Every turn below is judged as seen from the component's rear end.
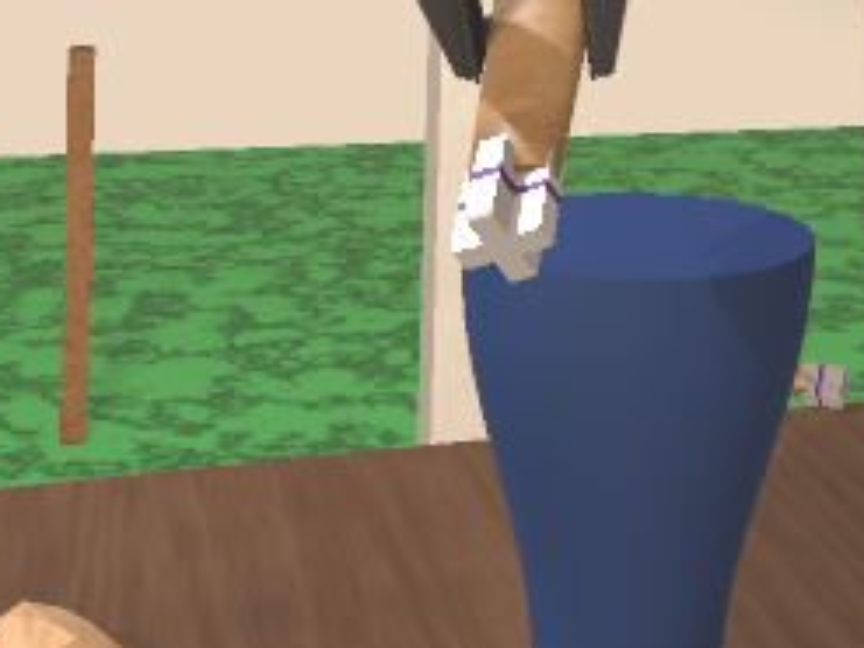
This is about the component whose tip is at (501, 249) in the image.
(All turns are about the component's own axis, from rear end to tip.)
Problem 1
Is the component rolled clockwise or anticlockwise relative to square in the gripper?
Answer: clockwise
